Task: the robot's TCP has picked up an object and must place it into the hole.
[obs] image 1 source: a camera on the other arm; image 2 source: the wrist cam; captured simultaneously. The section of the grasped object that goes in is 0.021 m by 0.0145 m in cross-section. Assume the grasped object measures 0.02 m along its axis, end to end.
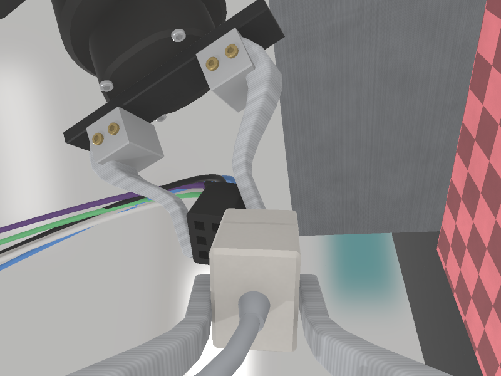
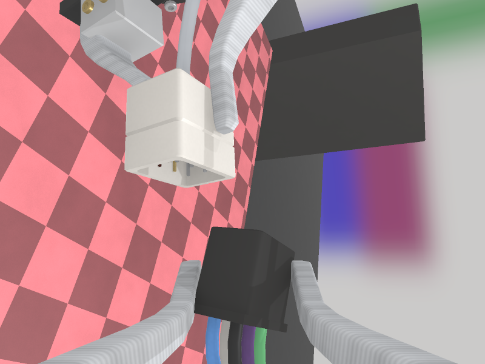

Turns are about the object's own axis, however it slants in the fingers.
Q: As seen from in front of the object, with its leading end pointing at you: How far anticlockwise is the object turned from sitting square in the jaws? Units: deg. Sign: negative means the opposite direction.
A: -30
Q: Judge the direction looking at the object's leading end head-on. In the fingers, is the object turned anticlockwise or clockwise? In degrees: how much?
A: Clockwise, 30°
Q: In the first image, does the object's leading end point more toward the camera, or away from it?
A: Toward
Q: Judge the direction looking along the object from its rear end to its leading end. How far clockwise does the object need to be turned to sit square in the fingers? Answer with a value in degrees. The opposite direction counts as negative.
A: 30
